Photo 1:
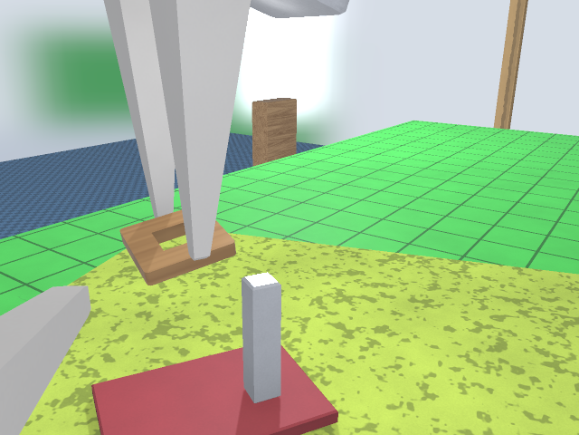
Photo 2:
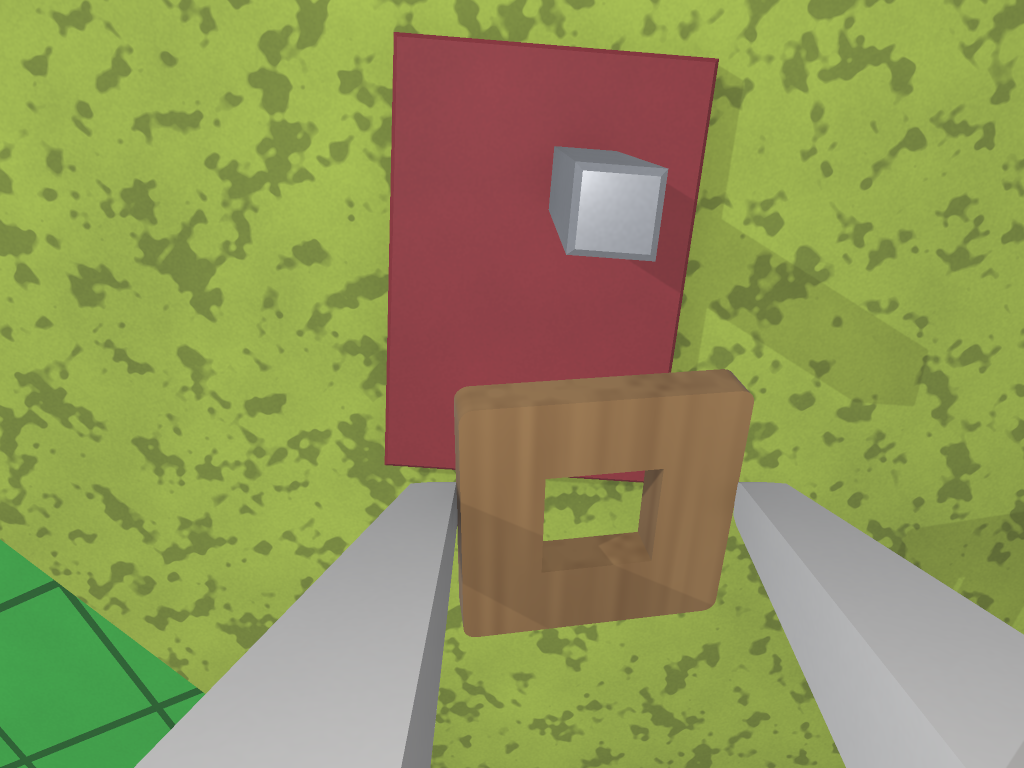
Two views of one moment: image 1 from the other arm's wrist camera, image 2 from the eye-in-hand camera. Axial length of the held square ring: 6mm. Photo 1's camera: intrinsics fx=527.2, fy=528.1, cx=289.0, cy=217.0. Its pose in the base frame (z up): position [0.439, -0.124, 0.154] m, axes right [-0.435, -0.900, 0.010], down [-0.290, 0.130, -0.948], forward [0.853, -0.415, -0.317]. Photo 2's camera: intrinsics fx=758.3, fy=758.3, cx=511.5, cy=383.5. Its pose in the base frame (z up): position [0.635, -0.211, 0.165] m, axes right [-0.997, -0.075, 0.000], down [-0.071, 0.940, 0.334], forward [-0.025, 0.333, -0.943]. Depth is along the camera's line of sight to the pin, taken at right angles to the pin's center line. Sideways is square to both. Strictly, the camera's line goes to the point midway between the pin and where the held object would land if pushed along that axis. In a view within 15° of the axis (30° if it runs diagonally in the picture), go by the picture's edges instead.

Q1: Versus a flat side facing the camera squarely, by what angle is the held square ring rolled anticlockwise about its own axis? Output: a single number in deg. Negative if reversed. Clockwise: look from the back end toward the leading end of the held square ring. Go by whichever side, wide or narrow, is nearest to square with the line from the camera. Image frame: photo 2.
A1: -21.6

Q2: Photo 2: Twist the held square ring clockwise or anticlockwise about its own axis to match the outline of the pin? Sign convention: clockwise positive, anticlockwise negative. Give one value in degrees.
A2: +4.3

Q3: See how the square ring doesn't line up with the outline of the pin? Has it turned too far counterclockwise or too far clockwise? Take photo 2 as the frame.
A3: counterclockwise

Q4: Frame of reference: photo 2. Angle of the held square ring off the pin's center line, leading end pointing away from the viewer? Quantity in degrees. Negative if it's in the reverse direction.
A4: -12.3

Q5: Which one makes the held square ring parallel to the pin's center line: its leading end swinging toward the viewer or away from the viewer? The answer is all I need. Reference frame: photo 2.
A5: Away

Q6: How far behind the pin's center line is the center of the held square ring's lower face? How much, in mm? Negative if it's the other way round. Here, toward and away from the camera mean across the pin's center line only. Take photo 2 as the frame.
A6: +28.1

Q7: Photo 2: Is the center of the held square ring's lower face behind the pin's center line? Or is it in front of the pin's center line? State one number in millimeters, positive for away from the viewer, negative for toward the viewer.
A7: +28.1

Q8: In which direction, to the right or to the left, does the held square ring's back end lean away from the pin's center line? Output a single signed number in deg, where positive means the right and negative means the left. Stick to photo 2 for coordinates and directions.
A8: +5.0
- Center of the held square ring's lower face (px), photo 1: [178, 248]
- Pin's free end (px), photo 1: [261, 279]
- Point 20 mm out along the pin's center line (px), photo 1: [260, 233]
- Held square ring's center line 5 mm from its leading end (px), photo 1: [176, 236]
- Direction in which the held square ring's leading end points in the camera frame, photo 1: [0.05, 0.85, 0.52]
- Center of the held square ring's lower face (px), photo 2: [589, 493]
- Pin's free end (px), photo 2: [617, 213]
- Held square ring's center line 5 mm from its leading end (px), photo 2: [599, 518]
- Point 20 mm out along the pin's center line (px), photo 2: [641, 235]
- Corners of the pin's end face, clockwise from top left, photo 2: [582, 170], [661, 176], [650, 254], [574, 249]
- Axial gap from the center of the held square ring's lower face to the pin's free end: 18.3 mm
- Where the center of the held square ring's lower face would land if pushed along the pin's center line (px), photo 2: [577, 435]
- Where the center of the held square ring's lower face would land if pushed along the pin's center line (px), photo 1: [180, 292]
